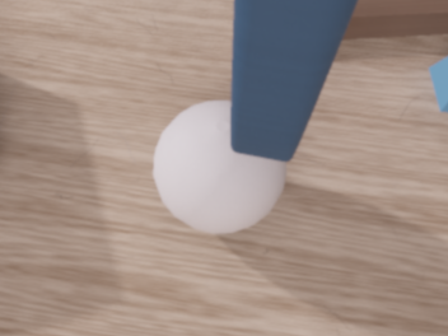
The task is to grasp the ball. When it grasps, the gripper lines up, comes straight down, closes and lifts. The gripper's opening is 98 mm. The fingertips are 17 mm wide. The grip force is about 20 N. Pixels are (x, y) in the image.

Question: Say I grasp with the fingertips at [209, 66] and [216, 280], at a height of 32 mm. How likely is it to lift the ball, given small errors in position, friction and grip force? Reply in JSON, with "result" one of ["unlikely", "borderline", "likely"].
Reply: {"result": "likely"}
